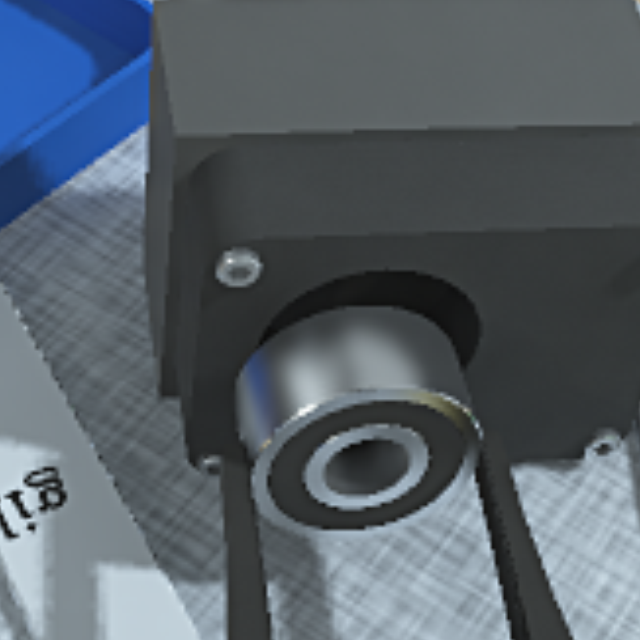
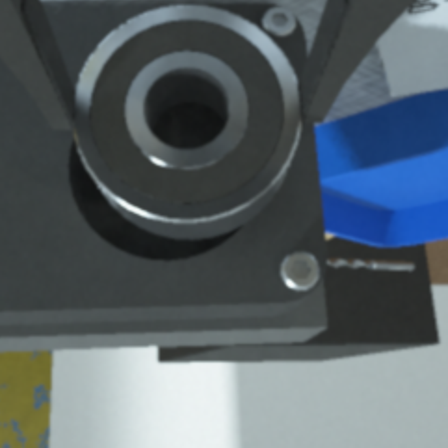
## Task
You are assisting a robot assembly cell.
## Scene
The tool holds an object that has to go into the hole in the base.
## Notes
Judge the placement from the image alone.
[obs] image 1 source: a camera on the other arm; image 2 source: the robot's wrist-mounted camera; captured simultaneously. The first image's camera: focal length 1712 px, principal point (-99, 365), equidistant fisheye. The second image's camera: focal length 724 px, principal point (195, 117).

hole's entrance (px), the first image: (369, 348)
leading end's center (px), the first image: (346, 387)
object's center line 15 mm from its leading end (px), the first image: (364, 456)
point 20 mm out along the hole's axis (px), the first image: (389, 444)
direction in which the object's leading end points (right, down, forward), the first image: [-0.02, -0.73, 0.68]
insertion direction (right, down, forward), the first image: [0.00, -0.77, 0.64]
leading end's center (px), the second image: (190, 138)
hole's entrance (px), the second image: (167, 162)
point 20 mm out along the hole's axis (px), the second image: (162, 124)
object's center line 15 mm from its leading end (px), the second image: (187, 112)
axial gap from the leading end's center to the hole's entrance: 5.9 mm
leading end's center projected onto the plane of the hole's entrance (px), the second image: (190, 148)
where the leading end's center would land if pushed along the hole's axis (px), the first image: (340, 359)
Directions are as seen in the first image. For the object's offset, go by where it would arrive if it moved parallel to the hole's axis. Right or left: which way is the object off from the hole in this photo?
It's off to the left.
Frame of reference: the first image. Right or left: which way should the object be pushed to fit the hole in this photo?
It should be pushed to the right.
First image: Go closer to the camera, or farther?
Closer.
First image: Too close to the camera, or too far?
Too far.
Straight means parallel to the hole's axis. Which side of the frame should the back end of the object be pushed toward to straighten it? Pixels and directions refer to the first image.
Left
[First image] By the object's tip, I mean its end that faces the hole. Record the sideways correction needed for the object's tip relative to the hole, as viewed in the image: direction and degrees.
Right, 3°
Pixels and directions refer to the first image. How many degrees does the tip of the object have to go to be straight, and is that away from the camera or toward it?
3°, toward the camera
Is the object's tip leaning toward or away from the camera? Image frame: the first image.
It's leaning away from the camera.
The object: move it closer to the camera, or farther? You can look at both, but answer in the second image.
Closer
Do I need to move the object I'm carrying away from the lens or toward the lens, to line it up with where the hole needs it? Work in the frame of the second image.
I need to move it toward the lens.
